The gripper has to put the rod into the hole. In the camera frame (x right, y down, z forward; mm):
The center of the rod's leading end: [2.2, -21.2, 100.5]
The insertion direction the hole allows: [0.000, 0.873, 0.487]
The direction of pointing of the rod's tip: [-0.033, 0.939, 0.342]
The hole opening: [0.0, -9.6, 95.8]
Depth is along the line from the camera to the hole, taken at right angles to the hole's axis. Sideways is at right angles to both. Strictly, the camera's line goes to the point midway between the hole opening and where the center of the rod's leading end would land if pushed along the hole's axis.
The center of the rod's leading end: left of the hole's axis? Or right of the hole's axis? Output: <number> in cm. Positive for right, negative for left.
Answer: +0.21
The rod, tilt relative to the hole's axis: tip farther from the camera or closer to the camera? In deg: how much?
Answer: Closer, 9°
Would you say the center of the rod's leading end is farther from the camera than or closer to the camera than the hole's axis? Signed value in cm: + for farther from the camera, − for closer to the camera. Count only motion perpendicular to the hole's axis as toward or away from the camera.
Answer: +0.98
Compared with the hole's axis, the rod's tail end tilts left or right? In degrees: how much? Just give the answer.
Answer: Right, 2°
